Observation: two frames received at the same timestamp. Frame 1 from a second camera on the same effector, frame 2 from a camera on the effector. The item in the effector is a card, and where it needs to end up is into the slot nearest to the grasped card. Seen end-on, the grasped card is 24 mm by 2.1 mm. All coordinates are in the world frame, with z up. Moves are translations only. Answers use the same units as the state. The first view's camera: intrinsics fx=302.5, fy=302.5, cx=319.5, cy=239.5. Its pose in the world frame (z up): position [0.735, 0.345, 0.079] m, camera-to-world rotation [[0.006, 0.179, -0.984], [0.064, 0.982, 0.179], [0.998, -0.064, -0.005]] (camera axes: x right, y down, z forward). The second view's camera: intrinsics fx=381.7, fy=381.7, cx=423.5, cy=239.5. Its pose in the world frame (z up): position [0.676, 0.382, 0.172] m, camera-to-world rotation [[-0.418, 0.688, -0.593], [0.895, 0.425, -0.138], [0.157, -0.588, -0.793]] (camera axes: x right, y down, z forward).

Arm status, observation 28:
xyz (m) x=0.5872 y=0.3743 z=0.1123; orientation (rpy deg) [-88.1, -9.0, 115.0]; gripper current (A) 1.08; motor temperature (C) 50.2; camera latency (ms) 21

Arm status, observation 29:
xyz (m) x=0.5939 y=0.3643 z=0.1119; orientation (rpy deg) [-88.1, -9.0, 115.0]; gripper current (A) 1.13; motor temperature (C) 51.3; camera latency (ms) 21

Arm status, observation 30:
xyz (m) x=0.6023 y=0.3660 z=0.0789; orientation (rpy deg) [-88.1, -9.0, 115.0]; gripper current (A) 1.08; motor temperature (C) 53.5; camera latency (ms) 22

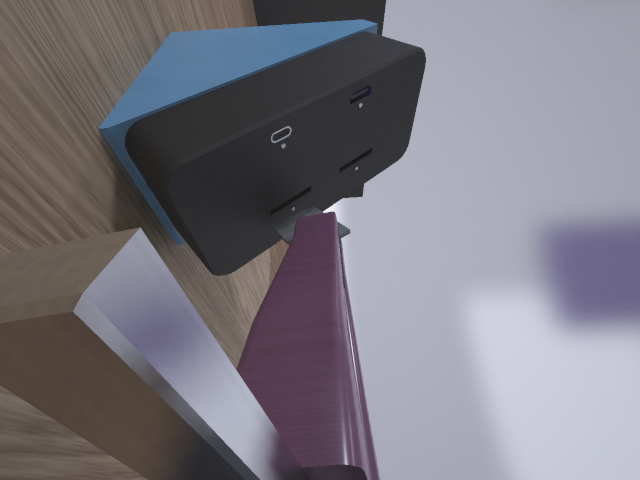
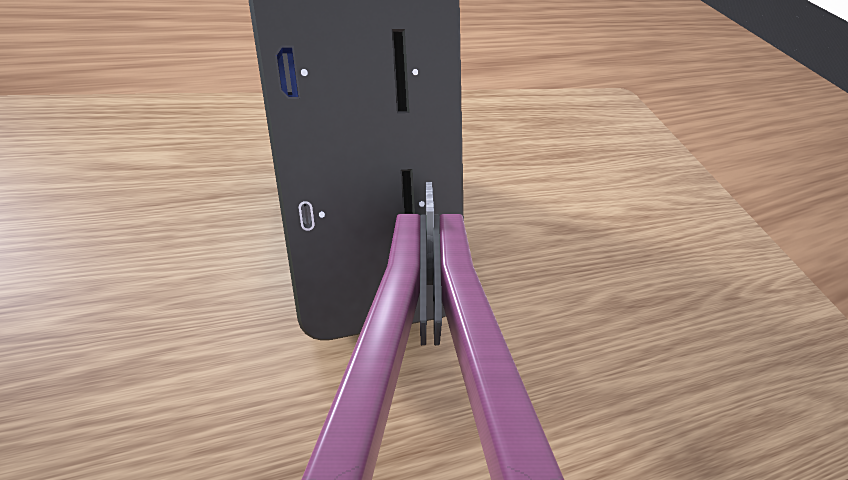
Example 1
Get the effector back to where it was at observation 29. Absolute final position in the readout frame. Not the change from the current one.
x=0.5939 y=0.3643 z=0.1119

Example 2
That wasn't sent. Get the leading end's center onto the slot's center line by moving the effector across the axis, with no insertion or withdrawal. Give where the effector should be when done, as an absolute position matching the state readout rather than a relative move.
x=0.6050 y=0.3598 z=0.0813
